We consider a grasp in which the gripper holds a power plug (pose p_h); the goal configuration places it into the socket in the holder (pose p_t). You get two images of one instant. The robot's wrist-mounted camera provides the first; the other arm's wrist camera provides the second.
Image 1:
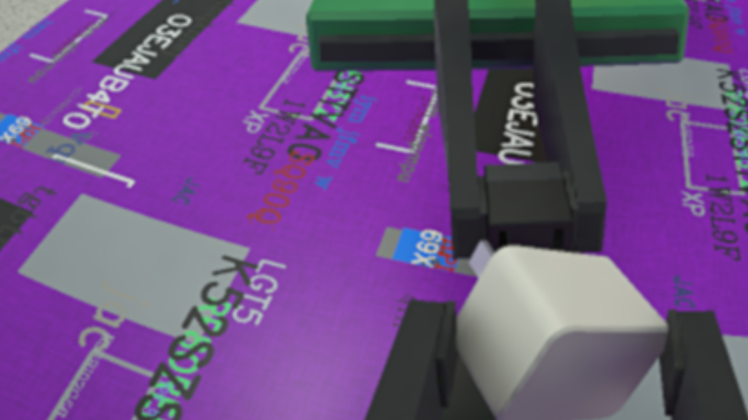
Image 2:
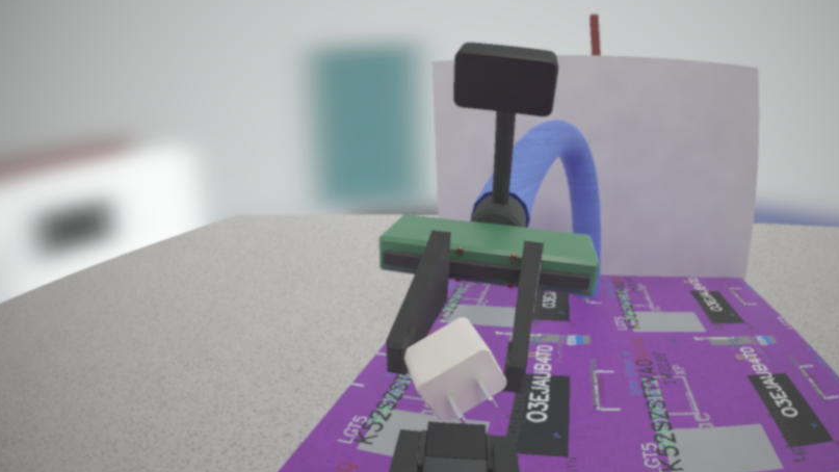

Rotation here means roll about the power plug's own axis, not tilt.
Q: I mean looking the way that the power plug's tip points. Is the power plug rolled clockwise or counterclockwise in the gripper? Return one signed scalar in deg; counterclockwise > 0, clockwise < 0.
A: -29

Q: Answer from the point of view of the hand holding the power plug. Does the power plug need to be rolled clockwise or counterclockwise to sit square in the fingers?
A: counterclockwise

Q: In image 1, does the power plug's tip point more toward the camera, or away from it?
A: away
